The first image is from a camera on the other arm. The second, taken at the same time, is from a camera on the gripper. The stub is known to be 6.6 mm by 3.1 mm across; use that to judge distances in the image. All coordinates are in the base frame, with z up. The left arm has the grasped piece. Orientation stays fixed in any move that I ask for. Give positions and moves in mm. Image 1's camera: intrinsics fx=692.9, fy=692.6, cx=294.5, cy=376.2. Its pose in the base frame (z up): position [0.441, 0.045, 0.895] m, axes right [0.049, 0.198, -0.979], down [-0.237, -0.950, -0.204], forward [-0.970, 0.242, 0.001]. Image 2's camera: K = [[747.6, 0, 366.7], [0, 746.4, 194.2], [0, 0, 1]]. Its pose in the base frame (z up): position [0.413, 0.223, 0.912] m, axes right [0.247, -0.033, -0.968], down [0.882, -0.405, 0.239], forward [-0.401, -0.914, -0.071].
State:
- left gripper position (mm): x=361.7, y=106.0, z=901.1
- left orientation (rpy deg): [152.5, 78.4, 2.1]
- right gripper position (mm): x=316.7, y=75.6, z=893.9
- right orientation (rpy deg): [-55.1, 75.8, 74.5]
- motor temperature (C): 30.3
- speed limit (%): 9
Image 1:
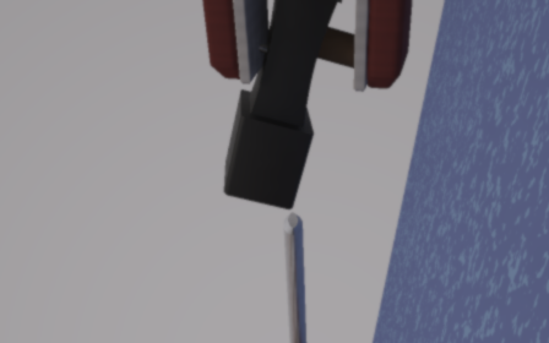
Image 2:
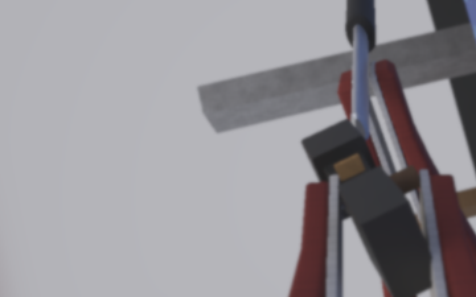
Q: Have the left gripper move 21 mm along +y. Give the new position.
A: x=361.7, y=127.0, z=901.1
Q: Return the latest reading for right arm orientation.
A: [-55.1, 75.8, 74.5]
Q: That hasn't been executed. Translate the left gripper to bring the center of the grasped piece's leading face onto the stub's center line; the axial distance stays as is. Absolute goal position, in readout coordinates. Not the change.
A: x=361.3, y=108.2, z=896.4
